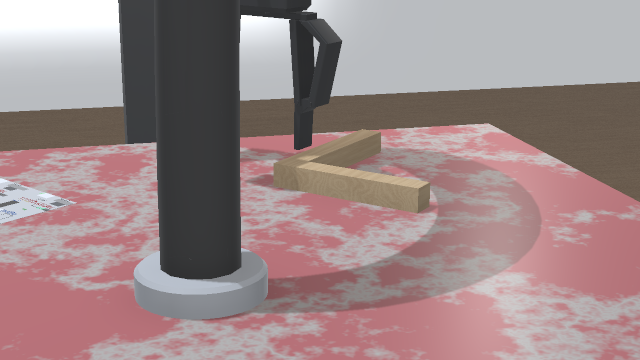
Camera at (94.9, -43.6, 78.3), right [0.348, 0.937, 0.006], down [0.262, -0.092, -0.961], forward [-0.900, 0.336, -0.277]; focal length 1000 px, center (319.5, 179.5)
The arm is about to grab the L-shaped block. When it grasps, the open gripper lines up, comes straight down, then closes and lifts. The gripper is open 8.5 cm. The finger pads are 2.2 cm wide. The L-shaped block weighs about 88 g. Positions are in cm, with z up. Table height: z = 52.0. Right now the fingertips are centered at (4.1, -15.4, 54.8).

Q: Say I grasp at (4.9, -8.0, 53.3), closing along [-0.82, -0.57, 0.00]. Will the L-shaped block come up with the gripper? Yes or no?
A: Yes
